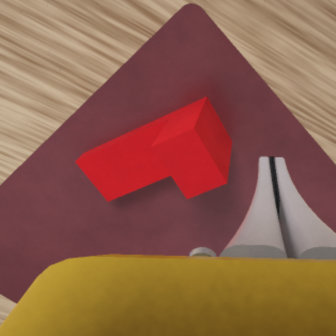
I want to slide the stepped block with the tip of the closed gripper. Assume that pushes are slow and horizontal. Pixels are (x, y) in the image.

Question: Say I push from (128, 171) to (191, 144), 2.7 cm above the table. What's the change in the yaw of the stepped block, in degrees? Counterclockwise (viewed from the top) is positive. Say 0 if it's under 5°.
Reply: 0
